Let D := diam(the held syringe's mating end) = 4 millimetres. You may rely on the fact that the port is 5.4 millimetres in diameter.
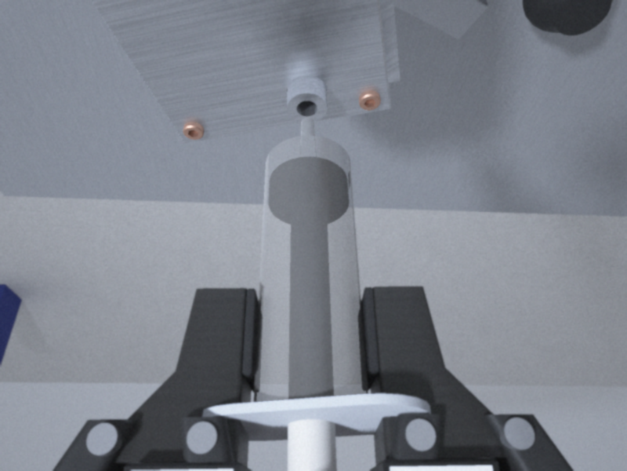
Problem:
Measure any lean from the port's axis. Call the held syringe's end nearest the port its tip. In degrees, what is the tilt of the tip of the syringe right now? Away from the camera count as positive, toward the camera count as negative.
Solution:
+2°
